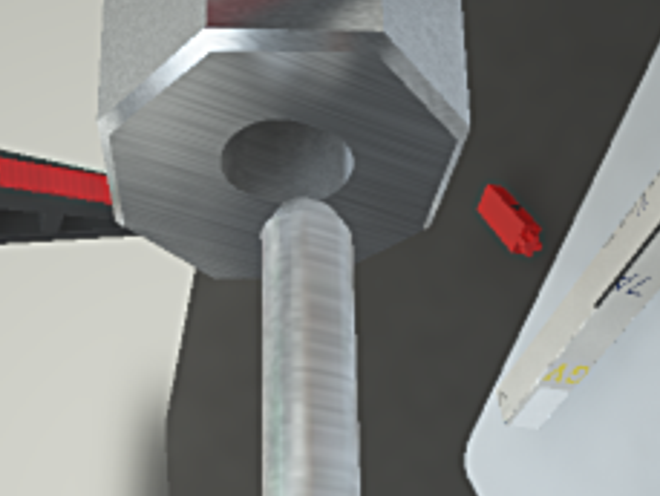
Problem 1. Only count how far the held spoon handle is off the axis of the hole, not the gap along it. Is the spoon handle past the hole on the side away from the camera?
No

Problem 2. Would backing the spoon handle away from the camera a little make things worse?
No

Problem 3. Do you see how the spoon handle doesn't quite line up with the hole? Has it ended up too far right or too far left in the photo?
It's ended up too far right.
